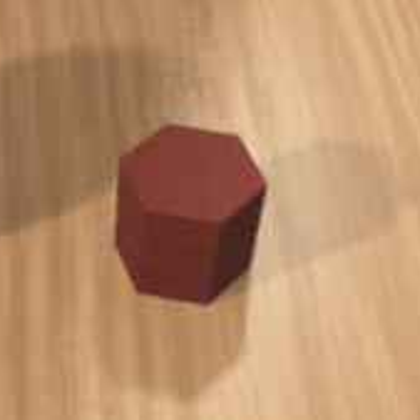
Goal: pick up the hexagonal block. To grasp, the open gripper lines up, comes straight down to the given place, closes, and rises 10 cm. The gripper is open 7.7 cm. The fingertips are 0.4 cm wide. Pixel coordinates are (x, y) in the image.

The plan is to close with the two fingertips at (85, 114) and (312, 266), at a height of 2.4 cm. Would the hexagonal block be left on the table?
No.
